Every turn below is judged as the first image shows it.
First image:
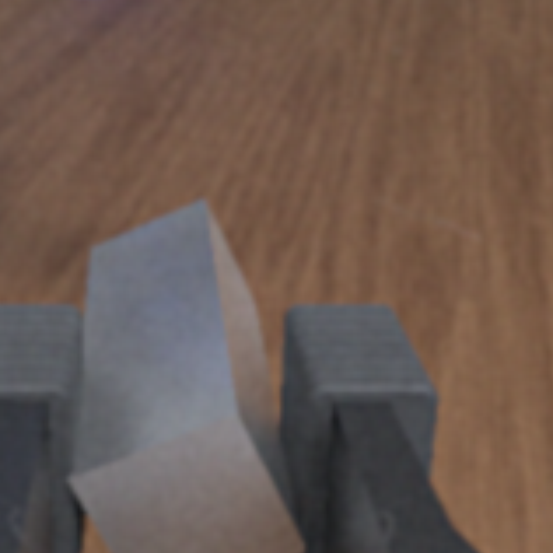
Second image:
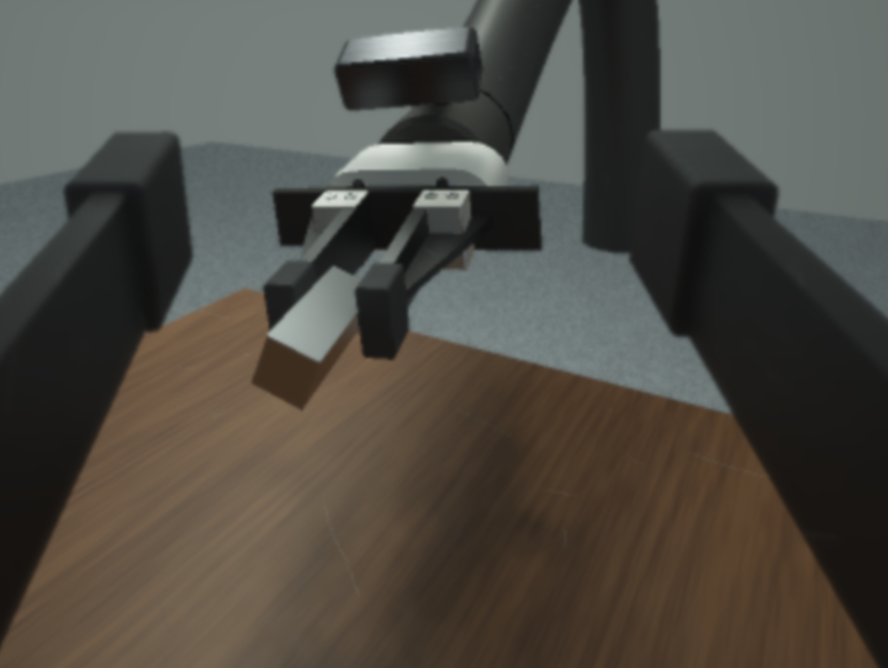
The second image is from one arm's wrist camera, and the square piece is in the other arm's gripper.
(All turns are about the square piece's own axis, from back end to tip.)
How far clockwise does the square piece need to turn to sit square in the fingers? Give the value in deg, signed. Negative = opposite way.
+25
